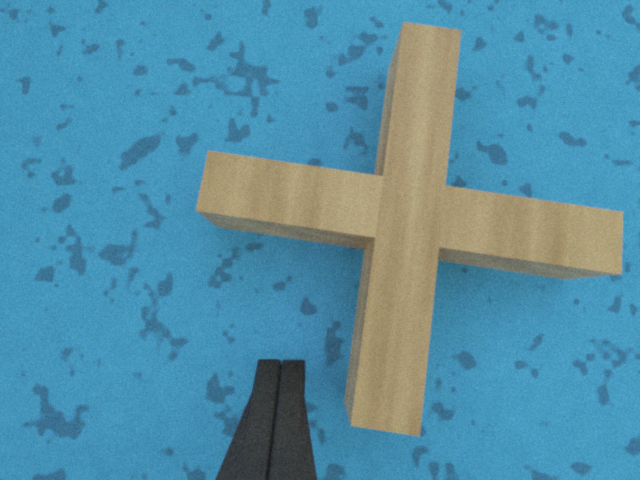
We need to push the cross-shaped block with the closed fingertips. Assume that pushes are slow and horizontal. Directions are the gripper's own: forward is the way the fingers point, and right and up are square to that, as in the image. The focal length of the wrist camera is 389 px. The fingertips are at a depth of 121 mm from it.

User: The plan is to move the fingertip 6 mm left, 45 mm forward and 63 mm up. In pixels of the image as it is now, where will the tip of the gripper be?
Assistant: (271, 132)

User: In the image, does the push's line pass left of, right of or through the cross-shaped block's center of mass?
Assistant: Left of it

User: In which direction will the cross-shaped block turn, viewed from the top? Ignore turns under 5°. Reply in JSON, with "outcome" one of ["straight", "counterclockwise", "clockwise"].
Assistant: {"outcome": "clockwise"}
